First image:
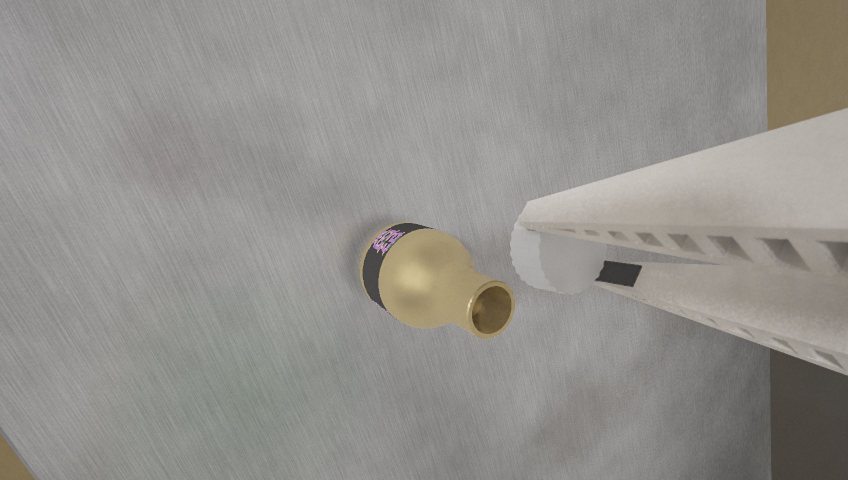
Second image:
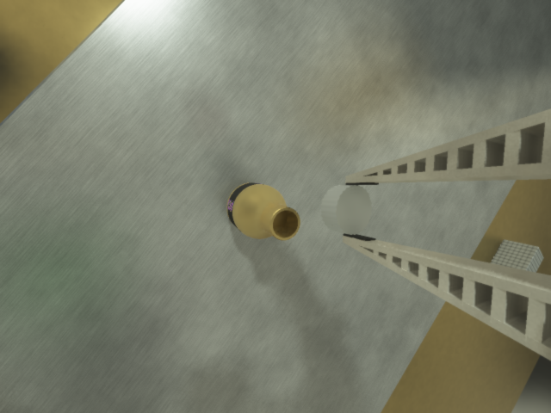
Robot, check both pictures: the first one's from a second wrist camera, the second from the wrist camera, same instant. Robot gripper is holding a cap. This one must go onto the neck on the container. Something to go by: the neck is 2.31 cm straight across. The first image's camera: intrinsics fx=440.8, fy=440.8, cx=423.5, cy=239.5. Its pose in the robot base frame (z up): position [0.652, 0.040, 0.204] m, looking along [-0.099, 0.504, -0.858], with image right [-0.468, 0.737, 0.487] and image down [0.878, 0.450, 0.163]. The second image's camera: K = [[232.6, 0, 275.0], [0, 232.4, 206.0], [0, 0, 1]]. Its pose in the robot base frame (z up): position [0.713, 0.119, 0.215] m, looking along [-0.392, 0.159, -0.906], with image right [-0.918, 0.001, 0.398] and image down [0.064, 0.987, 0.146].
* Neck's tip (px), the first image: (492, 310)
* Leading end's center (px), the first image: (544, 244)
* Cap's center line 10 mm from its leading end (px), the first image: (567, 246)
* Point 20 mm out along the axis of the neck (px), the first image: (528, 327)
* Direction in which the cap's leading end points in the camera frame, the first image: [-0.48, -0.05, 0.88]
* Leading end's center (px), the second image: (338, 208)
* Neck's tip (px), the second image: (285, 224)
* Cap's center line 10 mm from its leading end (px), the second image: (351, 209)
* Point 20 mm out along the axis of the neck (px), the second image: (300, 231)
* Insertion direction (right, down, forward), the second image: [-0.40, -0.15, 0.91]
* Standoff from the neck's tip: 21.6 mm
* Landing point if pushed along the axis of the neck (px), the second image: (319, 203)
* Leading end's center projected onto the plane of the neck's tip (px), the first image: (502, 234)
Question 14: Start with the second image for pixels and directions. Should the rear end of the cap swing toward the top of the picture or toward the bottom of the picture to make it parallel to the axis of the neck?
Down
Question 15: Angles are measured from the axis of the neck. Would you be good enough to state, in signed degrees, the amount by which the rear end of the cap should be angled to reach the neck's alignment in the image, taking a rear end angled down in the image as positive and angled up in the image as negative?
+5°
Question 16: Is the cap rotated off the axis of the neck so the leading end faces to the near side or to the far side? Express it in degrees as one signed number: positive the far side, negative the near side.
-3
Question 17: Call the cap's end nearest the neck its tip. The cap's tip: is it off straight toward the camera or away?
Toward, by 3°.
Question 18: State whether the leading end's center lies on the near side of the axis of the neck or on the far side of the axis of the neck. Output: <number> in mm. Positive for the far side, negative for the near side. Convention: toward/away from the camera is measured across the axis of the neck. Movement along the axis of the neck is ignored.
20.3
